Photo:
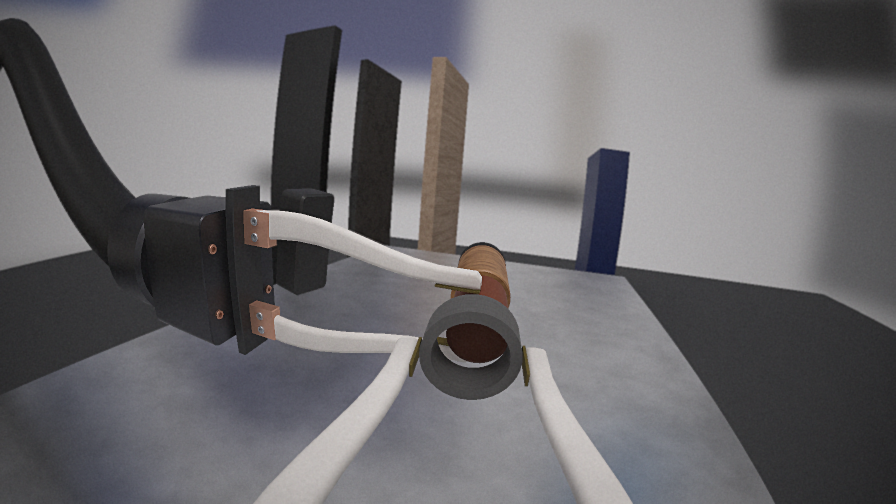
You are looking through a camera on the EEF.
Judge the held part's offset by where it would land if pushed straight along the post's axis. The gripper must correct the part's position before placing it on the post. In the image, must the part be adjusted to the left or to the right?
To the right

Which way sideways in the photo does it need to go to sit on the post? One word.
right
